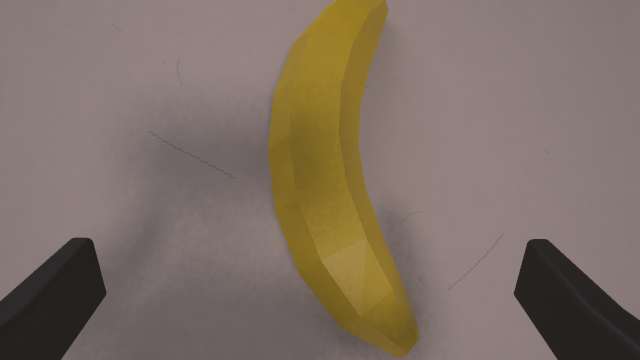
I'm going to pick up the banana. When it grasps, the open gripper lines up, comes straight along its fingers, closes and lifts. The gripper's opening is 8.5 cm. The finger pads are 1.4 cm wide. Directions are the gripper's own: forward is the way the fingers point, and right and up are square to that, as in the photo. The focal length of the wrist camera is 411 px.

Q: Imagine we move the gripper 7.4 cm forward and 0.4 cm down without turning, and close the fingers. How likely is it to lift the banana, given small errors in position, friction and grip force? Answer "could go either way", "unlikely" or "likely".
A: likely
